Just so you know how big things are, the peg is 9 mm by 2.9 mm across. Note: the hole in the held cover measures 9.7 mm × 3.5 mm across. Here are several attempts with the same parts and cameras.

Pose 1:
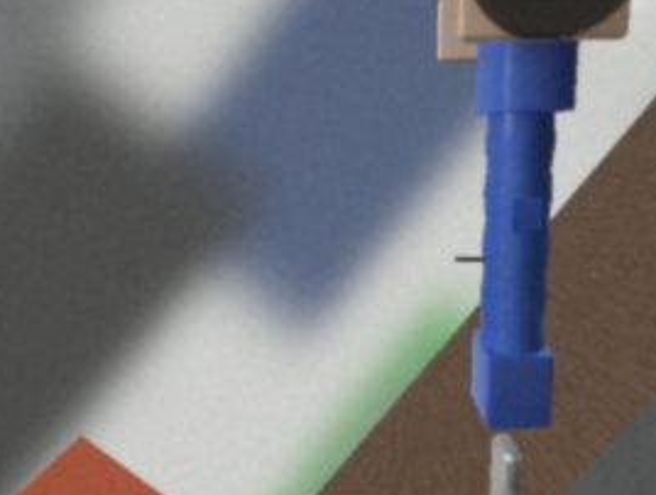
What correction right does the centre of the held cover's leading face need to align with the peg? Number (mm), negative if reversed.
0.0
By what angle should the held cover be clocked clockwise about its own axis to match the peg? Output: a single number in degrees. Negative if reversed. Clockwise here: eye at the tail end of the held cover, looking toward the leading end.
0
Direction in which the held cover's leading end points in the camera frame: [0.01, 0.96, 0.27]

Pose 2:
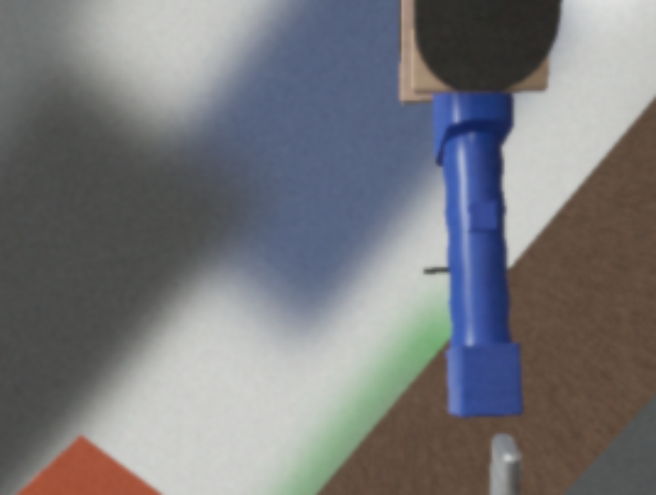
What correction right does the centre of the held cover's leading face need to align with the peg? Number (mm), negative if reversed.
3.2
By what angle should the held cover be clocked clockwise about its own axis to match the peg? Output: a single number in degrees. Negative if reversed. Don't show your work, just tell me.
0
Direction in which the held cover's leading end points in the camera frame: [0.04, 1.00, -0.05]

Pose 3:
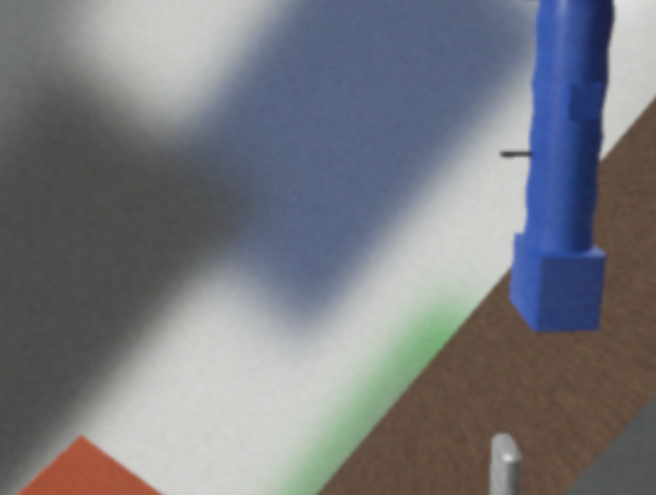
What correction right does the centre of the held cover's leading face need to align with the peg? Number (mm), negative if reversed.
-5.0
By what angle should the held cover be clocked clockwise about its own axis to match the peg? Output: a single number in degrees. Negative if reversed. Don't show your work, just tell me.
2
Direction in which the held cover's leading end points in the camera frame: [0.02, 0.94, 0.34]

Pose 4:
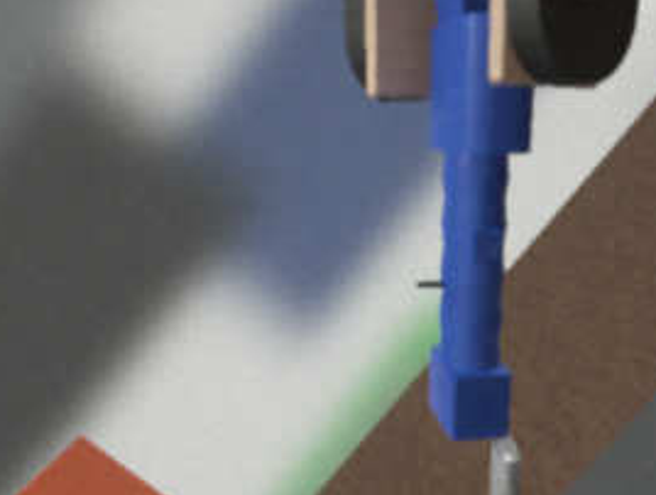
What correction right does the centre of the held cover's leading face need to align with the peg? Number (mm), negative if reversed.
5.7
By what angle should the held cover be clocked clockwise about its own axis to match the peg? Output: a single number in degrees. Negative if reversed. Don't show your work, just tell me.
8
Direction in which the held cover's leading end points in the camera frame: [0.01, 0.95, 0.30]

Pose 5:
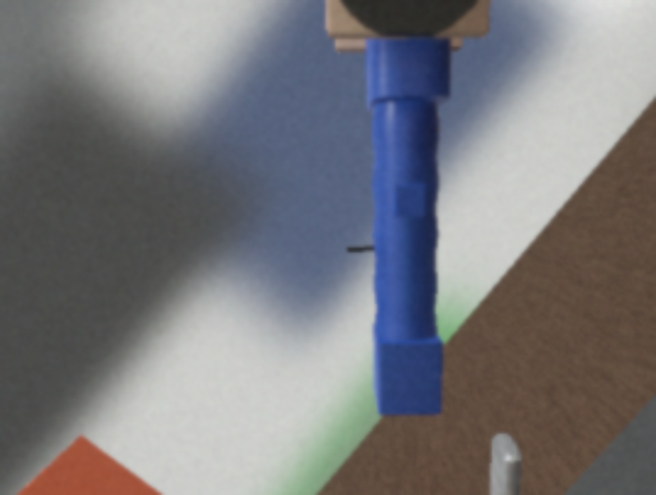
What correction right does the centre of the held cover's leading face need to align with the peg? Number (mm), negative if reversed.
13.9
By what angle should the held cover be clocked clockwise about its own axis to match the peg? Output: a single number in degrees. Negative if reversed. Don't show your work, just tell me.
2
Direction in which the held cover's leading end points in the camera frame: [0.02, 0.97, 0.22]
